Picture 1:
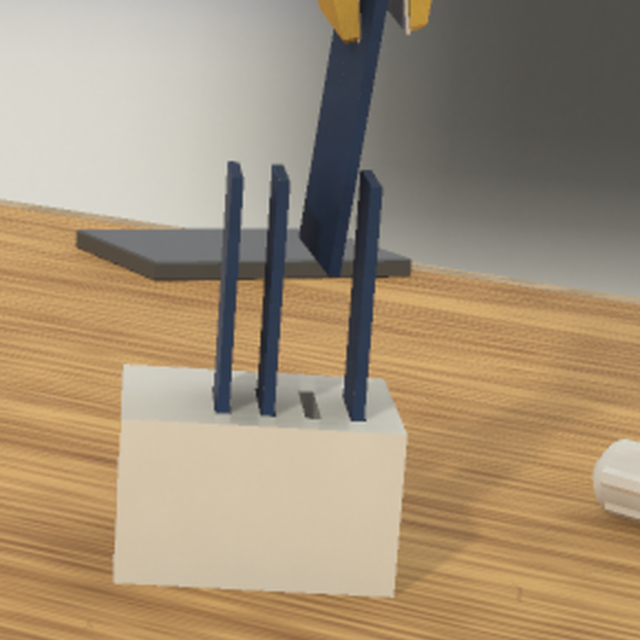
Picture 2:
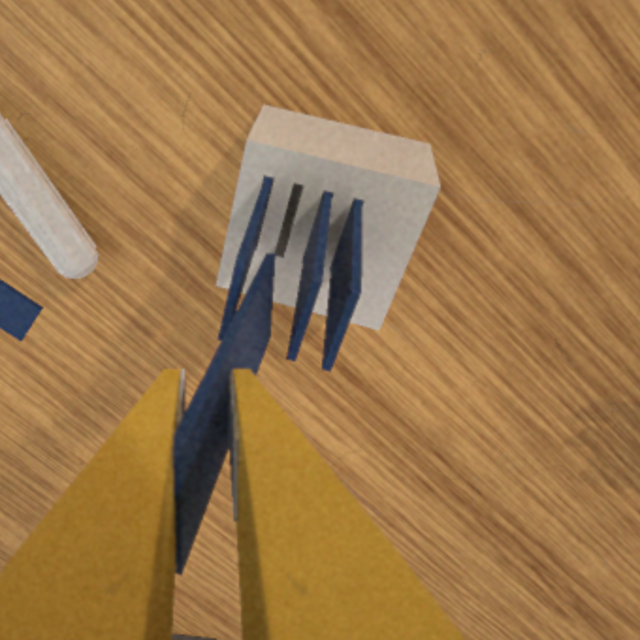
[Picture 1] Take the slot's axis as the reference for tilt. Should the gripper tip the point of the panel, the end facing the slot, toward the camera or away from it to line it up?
Toward the camera
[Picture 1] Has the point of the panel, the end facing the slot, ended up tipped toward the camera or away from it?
Away from it
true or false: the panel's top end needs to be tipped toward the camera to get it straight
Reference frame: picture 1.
false
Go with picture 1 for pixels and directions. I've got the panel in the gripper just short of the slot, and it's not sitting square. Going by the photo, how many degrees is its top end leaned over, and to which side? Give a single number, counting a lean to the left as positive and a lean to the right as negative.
-5°
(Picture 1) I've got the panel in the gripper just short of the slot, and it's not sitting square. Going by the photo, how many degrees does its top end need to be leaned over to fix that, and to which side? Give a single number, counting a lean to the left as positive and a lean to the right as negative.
5°
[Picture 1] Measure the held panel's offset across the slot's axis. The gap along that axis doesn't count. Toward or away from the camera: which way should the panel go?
Toward the camera
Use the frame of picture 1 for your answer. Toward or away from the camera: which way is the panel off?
Away from the camera
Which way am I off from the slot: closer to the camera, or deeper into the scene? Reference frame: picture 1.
Deeper into the scene.
